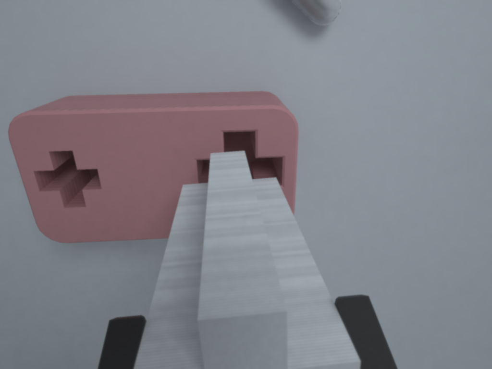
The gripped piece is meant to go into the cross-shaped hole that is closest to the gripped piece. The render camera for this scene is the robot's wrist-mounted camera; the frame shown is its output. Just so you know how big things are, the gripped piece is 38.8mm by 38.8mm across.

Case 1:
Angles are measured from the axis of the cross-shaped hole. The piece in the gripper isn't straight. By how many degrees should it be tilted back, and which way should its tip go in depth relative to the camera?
2°, tip toward the camera
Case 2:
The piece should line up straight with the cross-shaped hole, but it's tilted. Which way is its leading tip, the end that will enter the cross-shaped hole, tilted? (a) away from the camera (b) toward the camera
a
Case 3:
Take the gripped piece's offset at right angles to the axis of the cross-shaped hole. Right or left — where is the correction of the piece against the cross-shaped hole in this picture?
Right
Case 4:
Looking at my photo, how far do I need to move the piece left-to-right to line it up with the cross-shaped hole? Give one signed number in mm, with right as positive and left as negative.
+4.9 mm
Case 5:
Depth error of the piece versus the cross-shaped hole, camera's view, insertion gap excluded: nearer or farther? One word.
farther
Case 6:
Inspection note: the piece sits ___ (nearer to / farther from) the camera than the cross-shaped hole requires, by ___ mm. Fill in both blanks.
Farther from, 3.4 mm
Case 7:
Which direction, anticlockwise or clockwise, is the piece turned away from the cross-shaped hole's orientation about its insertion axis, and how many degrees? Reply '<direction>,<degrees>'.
anticlockwise,2
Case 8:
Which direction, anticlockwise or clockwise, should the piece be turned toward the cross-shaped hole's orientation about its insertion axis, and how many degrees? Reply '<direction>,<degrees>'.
clockwise,2
